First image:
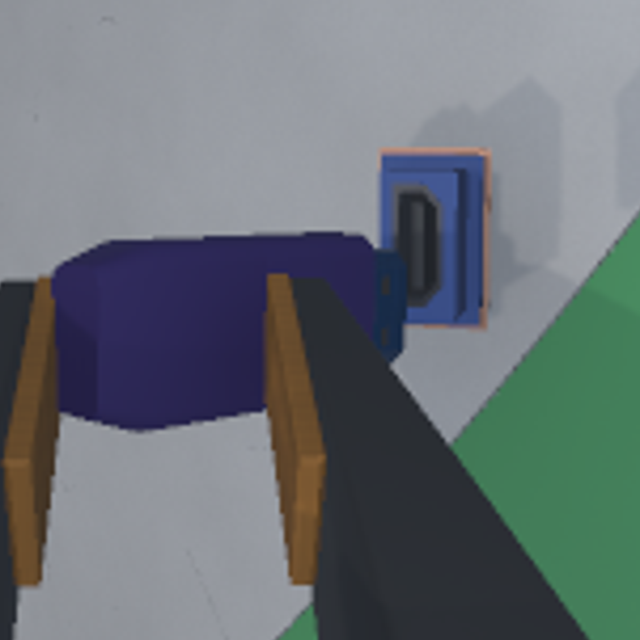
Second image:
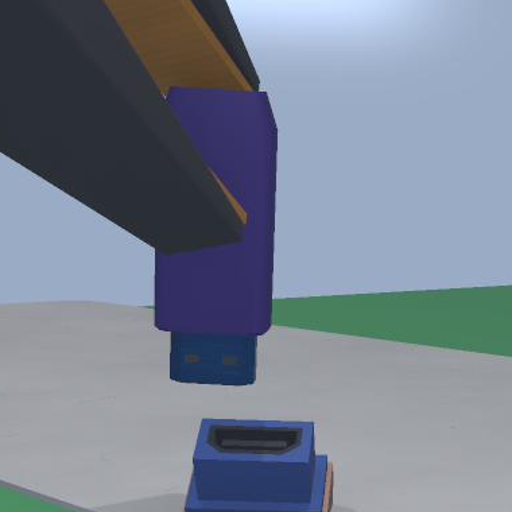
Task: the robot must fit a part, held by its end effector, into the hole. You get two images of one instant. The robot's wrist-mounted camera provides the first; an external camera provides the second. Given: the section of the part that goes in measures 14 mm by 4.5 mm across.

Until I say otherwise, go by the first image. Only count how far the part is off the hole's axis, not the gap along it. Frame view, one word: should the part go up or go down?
up
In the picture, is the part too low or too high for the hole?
It's too low in the picture.
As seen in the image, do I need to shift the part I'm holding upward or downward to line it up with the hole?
upward
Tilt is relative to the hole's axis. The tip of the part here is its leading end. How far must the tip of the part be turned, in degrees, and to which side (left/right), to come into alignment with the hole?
27.2 degrees, left
